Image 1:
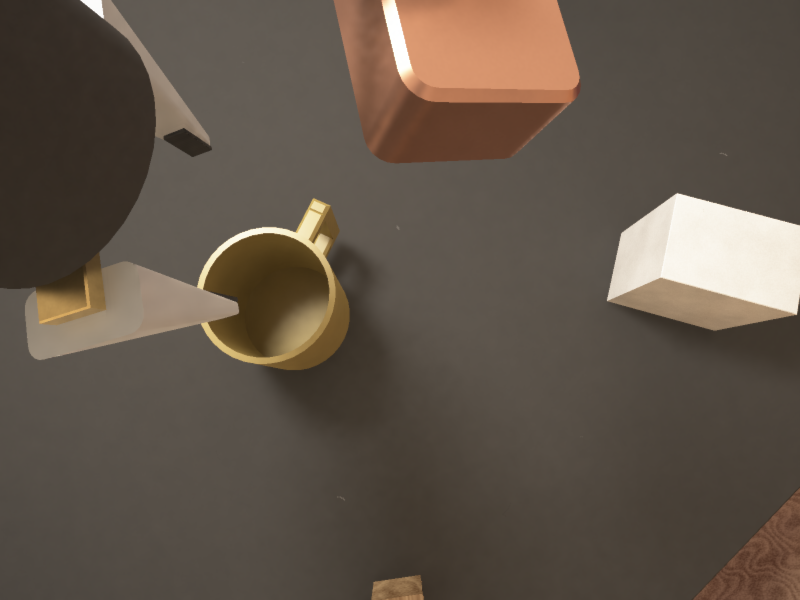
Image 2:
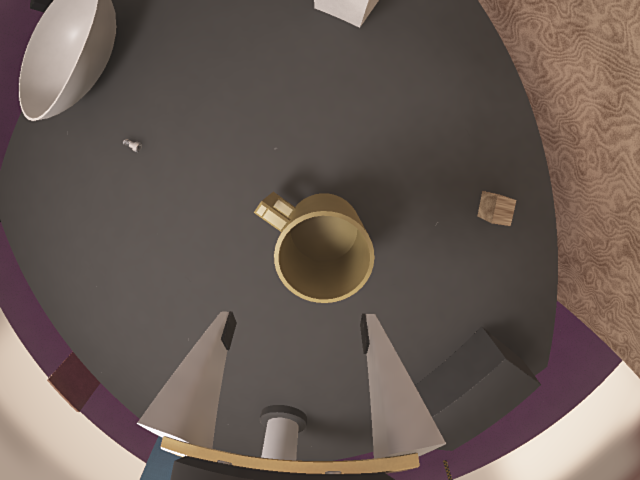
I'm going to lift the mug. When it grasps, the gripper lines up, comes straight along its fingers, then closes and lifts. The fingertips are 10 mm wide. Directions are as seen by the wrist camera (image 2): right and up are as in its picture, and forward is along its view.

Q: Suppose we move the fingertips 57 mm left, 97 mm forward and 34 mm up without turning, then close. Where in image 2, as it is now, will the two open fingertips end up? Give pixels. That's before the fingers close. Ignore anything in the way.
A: (210, 247) and (279, 247)

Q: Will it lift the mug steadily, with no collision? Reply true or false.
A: false
